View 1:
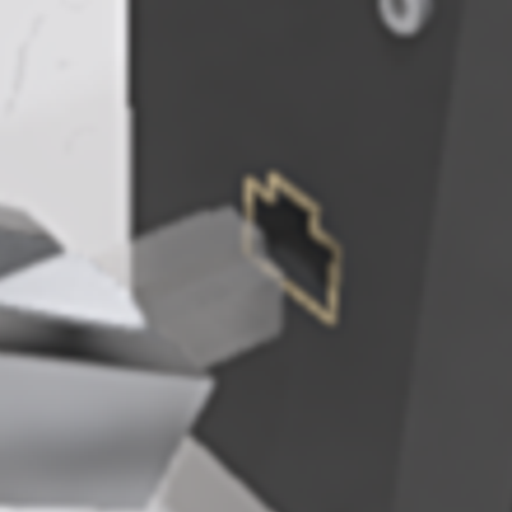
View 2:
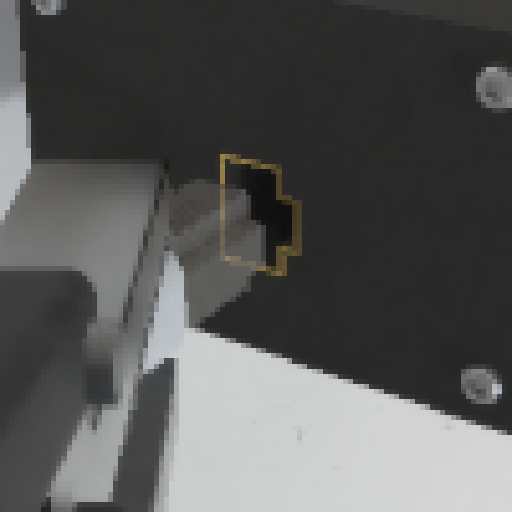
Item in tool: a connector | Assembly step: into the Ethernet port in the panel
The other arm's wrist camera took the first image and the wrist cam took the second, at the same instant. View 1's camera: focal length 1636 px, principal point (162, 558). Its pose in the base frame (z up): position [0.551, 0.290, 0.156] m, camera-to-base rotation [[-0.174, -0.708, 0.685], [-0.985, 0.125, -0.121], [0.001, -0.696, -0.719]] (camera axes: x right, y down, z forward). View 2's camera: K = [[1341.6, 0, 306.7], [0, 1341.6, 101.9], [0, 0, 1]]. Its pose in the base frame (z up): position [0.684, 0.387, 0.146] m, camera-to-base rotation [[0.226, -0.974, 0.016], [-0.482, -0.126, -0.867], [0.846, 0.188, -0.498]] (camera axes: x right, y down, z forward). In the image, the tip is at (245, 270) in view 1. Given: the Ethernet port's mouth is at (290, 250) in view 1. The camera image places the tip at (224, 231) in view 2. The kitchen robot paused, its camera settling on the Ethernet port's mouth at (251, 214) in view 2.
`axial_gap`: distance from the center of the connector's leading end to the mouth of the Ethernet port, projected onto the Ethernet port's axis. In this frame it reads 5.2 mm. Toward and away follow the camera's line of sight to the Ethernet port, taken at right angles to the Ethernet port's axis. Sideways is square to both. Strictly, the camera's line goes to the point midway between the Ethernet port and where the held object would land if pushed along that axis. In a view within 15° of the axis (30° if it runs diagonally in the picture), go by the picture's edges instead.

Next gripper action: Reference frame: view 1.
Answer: It's lined up and straight, so slide it straight in.
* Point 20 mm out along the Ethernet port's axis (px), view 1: (110, 328)
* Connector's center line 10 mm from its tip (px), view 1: (155, 308)
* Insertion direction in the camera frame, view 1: [0.82, -0.41, 0.40]
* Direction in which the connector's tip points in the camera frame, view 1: [0.82, -0.41, 0.41]
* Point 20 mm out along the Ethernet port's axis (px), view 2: (140, 286)
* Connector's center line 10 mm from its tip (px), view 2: (169, 267)
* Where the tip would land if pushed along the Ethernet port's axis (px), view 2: (251, 214)
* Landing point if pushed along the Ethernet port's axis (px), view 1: (290, 251)
